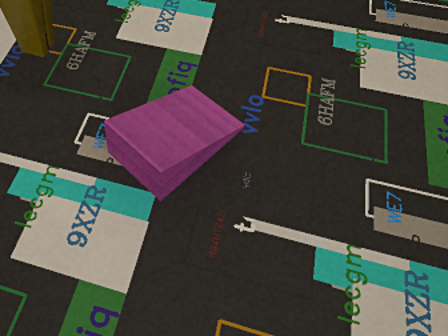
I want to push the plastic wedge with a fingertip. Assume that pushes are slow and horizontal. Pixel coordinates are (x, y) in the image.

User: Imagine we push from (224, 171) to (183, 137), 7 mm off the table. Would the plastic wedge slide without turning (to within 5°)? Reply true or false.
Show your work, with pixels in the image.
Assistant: In the image, it goes mostly left.
The center of mass is at (165, 139). Projected to the push's height, it's at (165, 144).
The push's line passes above the center of mass.
Pushing left, above the center of mass, turns it counterclockwise.
Answer: false
